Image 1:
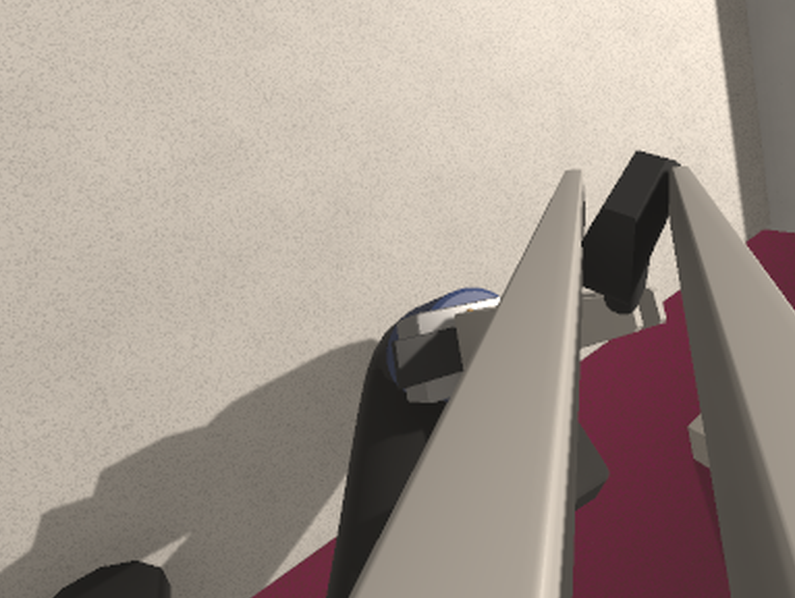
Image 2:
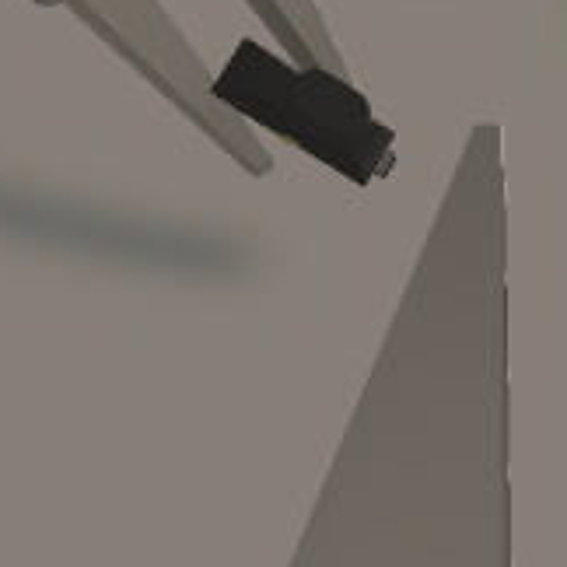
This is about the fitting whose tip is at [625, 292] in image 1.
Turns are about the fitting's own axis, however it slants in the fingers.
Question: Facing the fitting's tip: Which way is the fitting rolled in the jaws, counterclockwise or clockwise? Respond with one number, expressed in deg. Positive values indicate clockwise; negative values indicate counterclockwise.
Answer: -24

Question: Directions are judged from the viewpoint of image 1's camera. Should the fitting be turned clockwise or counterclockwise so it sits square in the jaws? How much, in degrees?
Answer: Counterclockwise, 24 degrees
